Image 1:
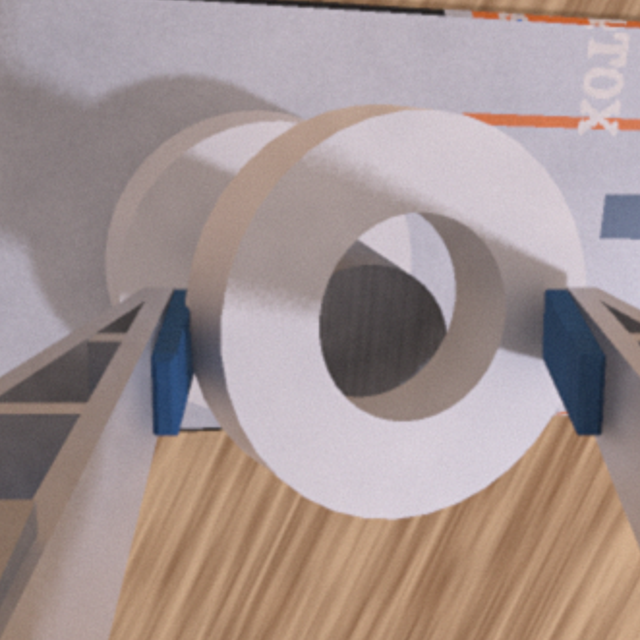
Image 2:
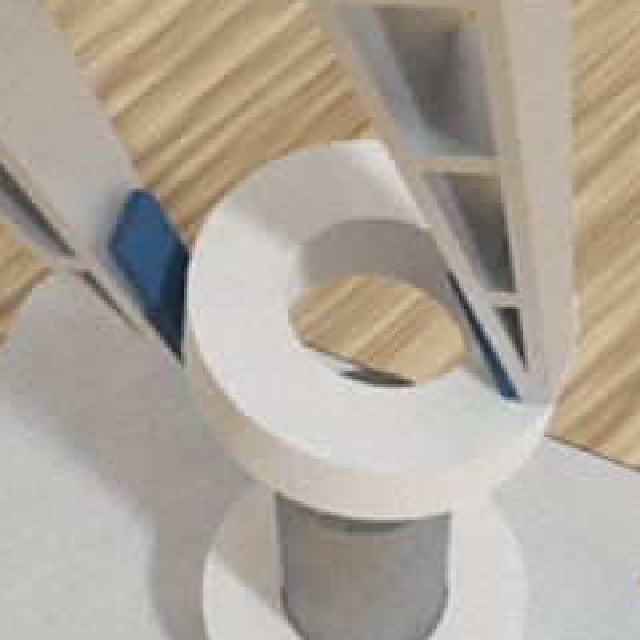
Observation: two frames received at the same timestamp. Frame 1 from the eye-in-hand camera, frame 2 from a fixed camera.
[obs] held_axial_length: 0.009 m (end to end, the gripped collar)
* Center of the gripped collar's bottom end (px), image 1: (368, 299)
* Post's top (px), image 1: (363, 353)
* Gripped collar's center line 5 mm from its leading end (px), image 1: (394, 309)
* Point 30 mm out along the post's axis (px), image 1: (501, 474)
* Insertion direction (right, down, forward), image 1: [-0.32, -0.23, 0.92]
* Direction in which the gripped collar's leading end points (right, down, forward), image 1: [-0.43, -0.14, 0.89]
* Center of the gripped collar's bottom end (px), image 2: (372, 355)
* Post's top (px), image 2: (363, 450)
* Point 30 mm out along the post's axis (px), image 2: (362, 270)
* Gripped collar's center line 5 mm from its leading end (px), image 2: (379, 324)
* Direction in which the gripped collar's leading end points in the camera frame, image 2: [-0.14, 0.36, 0.92]
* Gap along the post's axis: 5.2 mm
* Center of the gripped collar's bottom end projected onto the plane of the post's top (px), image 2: (372, 384)
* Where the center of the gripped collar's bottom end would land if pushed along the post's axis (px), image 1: (349, 284)
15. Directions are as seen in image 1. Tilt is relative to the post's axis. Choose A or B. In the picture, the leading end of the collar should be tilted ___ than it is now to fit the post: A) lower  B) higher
B
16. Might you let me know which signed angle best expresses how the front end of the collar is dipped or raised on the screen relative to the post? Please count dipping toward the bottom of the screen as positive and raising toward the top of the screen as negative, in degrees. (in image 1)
+5°
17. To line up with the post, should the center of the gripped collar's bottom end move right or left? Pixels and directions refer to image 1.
Right
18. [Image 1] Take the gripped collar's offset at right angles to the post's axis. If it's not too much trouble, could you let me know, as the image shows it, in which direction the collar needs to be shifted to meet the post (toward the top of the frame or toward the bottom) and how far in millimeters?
Toward the bottom of the frame, 7.1 mm
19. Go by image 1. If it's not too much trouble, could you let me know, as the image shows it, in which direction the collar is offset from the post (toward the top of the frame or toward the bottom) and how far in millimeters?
Toward the top of the frame, 7.1 mm
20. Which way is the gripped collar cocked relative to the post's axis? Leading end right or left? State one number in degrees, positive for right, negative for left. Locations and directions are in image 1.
-6
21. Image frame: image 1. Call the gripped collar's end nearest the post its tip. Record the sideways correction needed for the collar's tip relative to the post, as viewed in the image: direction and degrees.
Right, 6°
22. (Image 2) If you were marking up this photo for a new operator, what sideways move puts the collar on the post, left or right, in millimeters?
Left, 0.8 mm
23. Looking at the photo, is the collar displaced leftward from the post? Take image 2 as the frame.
No
